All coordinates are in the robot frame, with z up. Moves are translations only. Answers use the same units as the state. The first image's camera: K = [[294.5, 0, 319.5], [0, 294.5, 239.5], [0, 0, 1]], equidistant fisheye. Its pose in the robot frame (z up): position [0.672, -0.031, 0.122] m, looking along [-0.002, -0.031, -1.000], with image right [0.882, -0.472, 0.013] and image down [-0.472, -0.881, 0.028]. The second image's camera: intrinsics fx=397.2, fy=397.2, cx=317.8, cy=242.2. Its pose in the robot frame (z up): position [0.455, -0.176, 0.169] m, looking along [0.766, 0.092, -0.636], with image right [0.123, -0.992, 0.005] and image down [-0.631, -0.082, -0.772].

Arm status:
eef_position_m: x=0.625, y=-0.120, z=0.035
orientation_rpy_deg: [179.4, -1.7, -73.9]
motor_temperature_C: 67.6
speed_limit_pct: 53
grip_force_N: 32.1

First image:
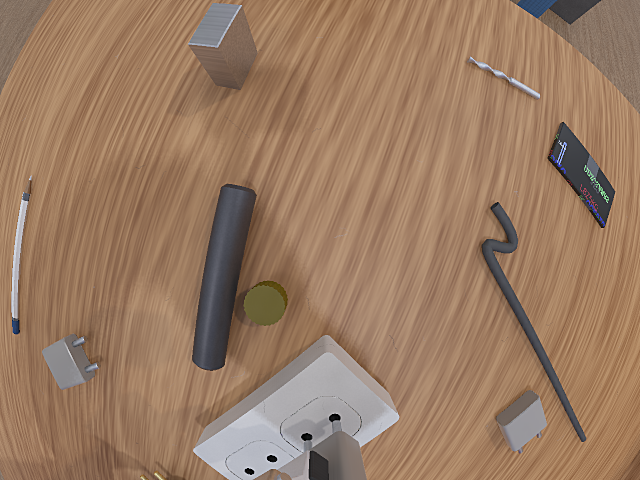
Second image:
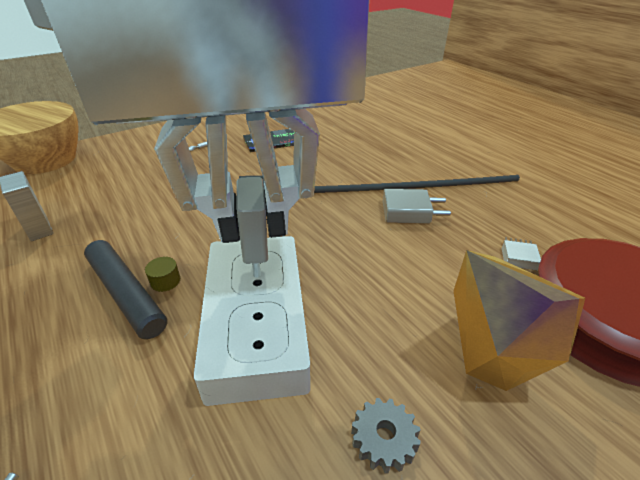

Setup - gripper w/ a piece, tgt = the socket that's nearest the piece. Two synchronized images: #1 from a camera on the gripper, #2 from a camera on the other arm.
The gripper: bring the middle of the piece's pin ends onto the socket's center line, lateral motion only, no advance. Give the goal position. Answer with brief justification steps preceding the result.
Now at x=0.625, y=-0.120, z=0.035
Move by x=-0.001, y=0.000, z=0.000
x: 0.625 - 0.001 = 0.624
y: -0.120 + 0.000 = -0.120
z: 0.035 + 0.000 = 0.035
=> x=0.624, y=-0.120, z=0.035
